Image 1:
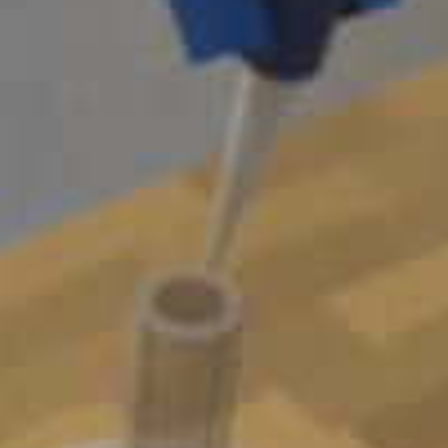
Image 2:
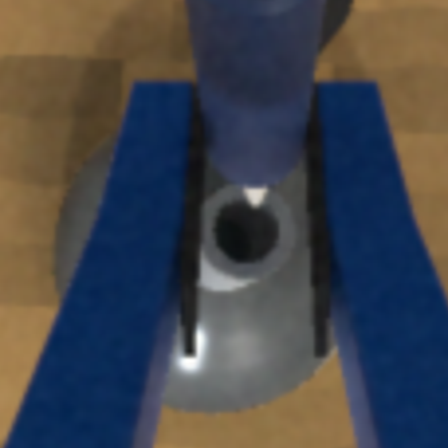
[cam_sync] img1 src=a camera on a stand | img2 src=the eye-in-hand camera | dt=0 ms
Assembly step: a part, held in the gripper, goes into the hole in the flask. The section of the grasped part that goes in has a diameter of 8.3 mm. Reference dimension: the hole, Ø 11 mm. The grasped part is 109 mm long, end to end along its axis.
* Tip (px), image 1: [209, 271]
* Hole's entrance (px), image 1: [190, 301]
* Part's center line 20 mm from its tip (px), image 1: [242, 166]
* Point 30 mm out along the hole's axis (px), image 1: [207, 142]
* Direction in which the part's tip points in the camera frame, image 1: [-0.22, 0.65, 0.73]
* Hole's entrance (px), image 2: [246, 230]
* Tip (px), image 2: [255, 200]
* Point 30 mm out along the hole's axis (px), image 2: [271, 211]
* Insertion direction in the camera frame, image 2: [-0.12, 0.19, 0.97]
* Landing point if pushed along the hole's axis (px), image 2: [248, 206]
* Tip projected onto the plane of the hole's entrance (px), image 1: [204, 316]
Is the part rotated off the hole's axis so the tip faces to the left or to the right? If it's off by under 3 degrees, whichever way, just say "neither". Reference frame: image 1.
Left
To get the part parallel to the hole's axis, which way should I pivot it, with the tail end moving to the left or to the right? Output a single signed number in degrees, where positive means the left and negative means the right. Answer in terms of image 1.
8
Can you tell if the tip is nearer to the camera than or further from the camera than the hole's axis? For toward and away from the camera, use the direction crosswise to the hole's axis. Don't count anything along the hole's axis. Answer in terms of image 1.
Nearer
